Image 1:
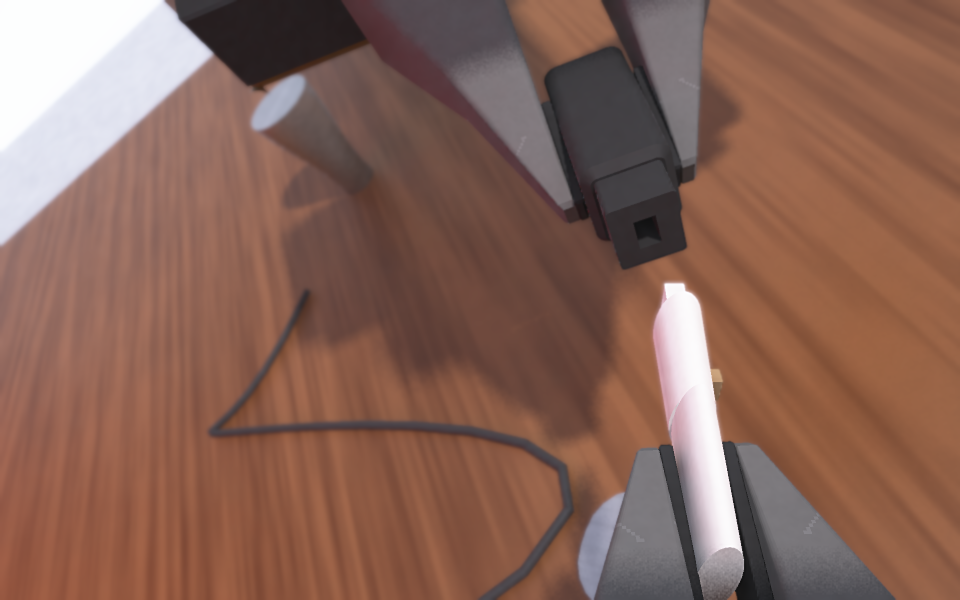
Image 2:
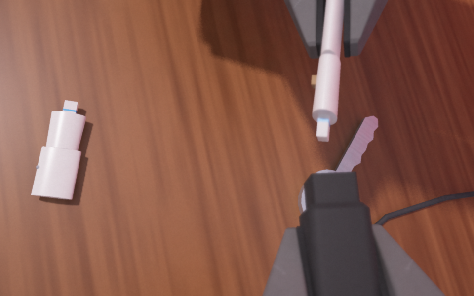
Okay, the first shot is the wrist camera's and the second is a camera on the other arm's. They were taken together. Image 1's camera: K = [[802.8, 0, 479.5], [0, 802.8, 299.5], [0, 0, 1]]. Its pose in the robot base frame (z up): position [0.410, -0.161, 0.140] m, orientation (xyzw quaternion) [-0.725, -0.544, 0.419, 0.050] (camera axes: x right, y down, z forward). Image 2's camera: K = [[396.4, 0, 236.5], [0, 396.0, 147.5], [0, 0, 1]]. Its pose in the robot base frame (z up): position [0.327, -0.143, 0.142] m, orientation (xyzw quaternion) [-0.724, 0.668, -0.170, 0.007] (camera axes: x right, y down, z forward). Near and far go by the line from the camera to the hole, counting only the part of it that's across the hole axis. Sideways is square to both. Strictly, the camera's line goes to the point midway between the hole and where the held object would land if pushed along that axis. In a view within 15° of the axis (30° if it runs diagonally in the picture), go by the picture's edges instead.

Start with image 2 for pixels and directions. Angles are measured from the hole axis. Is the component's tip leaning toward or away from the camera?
It's leaning away from the camera.
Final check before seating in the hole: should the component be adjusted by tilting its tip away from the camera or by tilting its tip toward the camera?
It should be adjusted by tilting its tip 2° toward the camera.
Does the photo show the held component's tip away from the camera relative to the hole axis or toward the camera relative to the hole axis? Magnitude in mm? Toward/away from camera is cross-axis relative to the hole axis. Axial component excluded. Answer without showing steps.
1.8 mm away
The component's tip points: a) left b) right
a
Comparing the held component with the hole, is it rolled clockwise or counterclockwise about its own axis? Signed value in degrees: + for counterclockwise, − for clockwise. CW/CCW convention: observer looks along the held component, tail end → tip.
-16
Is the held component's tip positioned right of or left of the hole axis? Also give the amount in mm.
0.4 mm left
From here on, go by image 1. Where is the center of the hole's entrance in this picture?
(647, 232)
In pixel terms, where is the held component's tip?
(671, 295)
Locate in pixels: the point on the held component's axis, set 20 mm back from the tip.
(696, 447)
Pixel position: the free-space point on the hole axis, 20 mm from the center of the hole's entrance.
(703, 366)
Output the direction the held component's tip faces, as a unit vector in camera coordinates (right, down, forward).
[0.04, -0.74, 0.68]
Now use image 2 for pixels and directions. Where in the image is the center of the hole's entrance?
(328, 178)
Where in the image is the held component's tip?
(322, 138)
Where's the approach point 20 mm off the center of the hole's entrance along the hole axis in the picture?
(318, 85)
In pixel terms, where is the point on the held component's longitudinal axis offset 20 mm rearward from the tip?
(331, 50)
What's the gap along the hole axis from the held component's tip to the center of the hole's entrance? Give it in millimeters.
8.7 mm
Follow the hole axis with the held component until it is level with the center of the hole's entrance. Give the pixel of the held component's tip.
(326, 180)
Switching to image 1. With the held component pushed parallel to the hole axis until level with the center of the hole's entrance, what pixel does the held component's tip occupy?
(649, 242)
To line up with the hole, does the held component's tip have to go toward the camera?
Yes
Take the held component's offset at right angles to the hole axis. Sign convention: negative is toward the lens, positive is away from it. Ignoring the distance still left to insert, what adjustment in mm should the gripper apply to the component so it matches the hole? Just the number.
-1.8
